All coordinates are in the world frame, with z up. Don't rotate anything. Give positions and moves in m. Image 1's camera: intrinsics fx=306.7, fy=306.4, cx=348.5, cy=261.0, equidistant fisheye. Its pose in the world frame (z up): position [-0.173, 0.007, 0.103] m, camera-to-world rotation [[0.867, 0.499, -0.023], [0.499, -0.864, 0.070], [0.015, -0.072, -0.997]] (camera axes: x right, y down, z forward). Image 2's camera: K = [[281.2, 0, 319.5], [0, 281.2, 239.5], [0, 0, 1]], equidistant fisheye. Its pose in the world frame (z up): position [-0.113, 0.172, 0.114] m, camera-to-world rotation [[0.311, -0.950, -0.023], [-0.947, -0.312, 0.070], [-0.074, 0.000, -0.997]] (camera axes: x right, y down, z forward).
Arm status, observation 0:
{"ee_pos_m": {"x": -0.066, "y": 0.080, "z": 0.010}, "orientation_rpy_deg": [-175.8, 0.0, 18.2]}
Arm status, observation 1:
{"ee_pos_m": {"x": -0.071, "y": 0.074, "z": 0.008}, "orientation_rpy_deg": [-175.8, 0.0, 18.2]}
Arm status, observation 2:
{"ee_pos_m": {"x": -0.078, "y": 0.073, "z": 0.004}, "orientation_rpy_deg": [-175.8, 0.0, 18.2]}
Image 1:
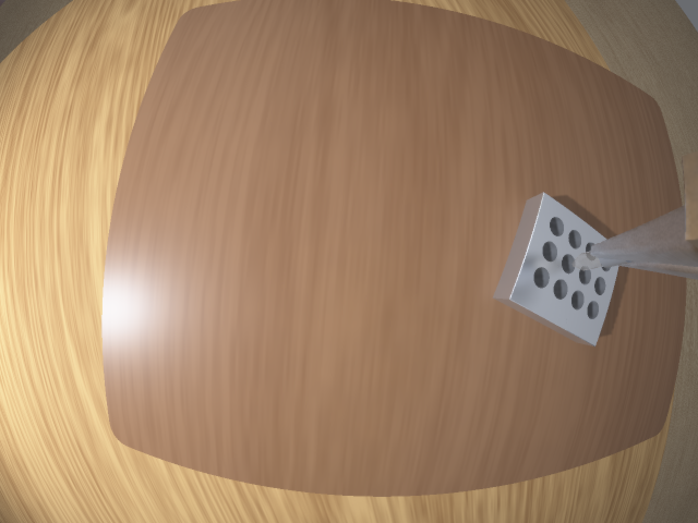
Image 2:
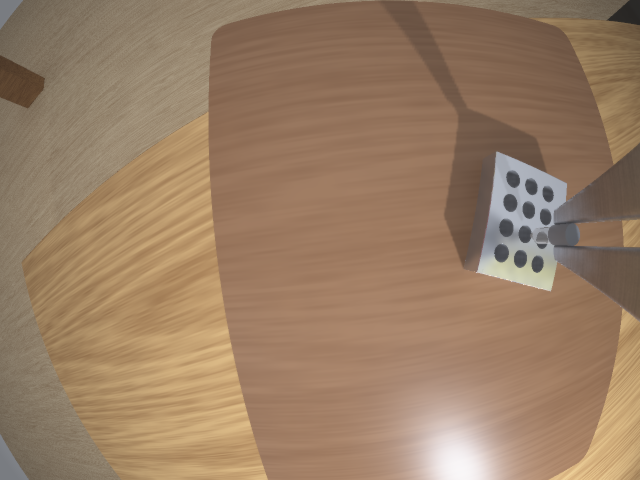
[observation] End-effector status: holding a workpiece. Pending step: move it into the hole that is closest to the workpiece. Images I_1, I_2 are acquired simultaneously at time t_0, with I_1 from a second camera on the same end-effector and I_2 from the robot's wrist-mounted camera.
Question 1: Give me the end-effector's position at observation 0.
{"x": -0.066, "y": 0.080, "z": 0.010}
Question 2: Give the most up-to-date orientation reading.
[-175.8, 0.0, 18.2]
